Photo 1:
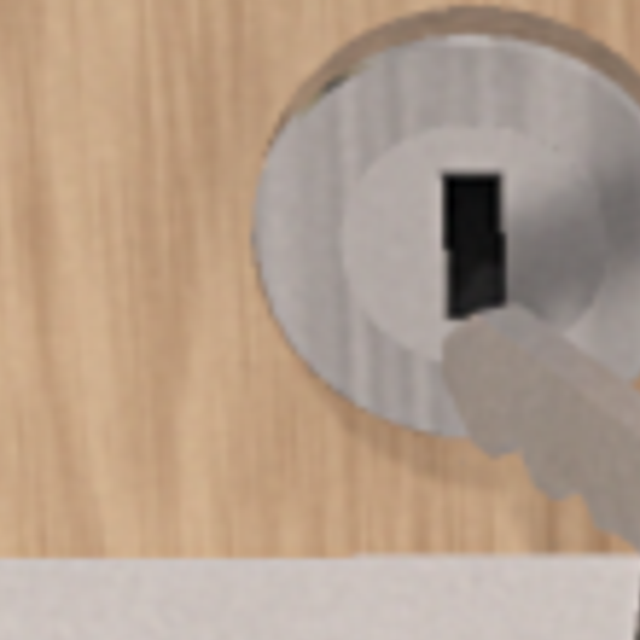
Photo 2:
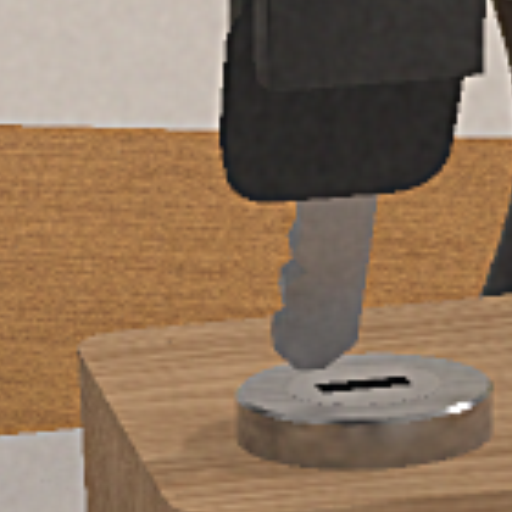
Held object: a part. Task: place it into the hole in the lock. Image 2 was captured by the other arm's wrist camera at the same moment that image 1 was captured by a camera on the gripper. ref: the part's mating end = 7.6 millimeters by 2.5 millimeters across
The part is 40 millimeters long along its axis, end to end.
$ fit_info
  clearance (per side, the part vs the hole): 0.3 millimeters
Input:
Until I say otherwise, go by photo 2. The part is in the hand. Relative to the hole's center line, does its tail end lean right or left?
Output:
Right
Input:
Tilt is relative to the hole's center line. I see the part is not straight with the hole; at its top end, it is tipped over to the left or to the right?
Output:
It is tipped to the right.
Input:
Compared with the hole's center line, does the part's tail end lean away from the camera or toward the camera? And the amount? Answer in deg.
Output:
Toward, 34°
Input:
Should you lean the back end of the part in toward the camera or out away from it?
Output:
away
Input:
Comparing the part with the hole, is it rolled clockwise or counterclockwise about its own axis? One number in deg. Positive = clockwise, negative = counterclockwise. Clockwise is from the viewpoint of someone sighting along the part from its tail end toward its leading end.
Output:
3
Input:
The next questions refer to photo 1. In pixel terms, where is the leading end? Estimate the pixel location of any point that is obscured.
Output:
(464, 353)
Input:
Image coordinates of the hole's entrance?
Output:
(474, 246)
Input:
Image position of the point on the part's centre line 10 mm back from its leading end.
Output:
(569, 432)
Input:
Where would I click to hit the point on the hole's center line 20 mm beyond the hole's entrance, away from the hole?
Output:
(448, 427)
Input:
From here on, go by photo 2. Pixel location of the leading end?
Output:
(309, 359)
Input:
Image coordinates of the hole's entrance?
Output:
(363, 385)
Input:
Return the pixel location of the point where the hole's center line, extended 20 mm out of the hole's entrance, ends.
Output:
(361, 157)
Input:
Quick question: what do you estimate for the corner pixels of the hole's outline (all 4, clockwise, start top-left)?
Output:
(314, 385), (404, 376), (413, 385), (322, 393)
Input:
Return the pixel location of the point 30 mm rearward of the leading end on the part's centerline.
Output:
(339, 103)
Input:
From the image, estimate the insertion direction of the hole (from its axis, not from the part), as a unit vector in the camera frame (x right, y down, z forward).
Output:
[0.07, 0.91, 0.41]
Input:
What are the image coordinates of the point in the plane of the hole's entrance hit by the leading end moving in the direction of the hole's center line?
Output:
(309, 388)
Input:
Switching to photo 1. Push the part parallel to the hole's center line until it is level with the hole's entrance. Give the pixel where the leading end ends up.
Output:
(467, 330)
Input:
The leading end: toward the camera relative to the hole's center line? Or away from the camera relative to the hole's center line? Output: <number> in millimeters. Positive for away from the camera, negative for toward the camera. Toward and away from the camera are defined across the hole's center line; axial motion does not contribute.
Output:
5
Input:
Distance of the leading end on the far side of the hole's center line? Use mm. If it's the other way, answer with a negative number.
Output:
5
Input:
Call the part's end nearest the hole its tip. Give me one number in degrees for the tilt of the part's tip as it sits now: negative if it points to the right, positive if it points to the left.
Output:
+34°
